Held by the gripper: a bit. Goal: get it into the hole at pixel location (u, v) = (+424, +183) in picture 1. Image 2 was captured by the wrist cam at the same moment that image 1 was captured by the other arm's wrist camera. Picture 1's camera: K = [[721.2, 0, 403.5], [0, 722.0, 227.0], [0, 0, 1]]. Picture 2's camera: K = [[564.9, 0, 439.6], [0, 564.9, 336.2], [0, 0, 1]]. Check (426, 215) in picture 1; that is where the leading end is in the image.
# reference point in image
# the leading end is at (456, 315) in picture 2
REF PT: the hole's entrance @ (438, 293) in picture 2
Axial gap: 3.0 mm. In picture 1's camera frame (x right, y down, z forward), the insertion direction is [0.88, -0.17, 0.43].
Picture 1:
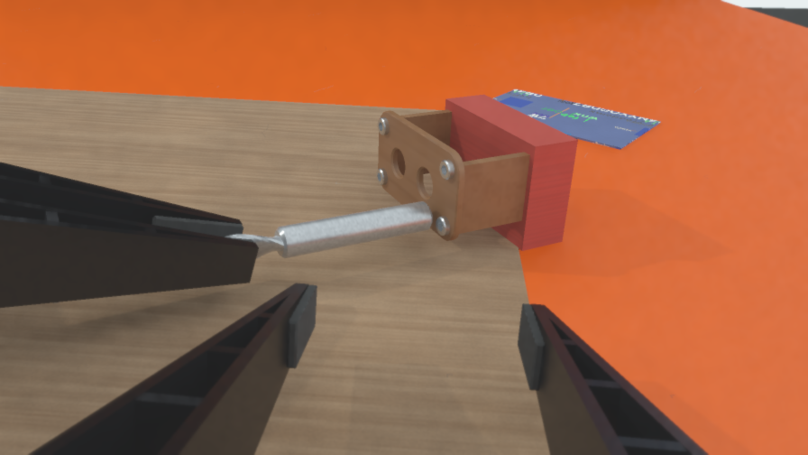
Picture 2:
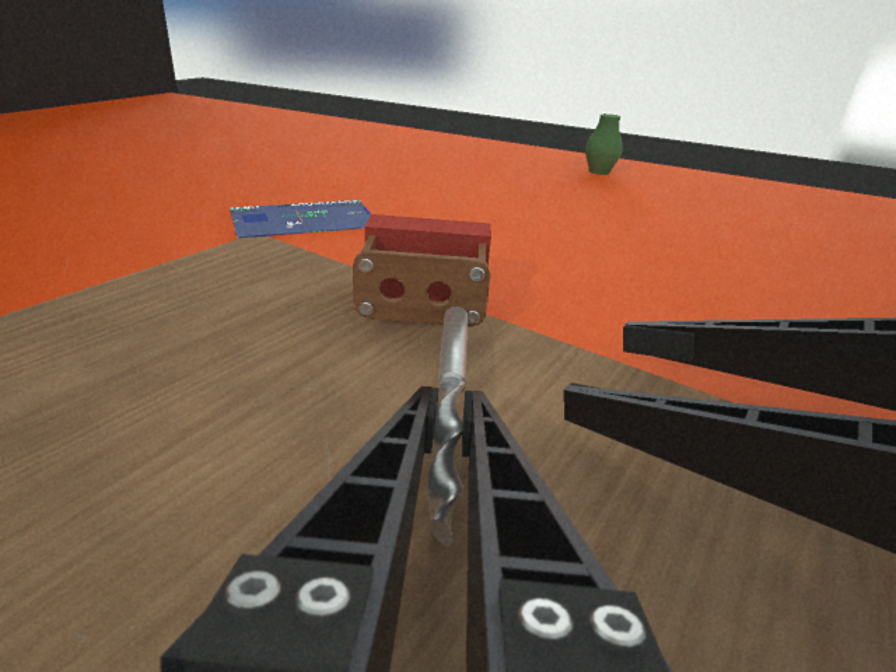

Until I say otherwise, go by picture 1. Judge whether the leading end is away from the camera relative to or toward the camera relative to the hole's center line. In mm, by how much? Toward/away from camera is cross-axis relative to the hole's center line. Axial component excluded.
Toward, 3 mm
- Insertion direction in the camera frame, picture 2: [0.06, -0.50, 0.86]
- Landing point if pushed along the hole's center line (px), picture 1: (434, 213)
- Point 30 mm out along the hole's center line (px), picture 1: (340, 197)
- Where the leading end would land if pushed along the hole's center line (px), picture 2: (456, 312)
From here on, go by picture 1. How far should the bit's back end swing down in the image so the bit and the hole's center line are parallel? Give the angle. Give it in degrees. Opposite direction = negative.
0
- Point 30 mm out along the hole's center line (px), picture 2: (433, 330)
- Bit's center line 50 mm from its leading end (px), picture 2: (451, 386)
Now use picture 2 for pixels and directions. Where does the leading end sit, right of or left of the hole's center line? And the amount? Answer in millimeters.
Right, 8 mm
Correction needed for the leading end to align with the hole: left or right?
Left
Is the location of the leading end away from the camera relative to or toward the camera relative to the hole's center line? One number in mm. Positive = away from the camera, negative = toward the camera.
+7
